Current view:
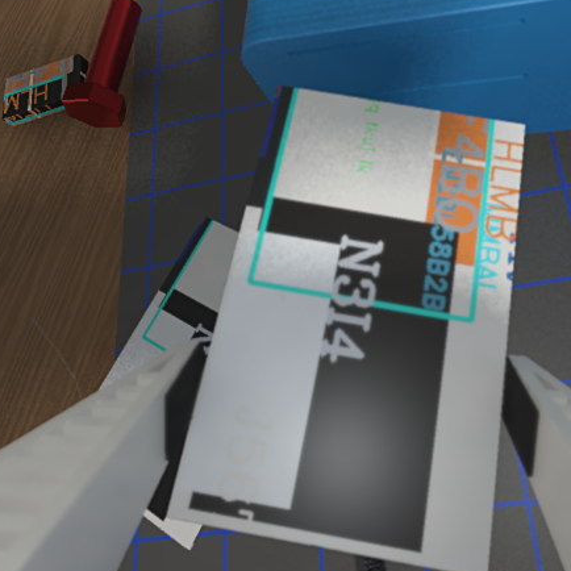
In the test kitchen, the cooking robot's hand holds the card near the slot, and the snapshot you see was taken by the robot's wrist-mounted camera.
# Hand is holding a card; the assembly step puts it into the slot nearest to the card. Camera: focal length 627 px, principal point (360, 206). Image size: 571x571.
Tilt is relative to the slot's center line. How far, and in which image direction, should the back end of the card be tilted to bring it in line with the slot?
8° to the right
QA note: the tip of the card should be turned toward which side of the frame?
Left
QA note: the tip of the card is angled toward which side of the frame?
Right
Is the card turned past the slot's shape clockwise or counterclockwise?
clockwise
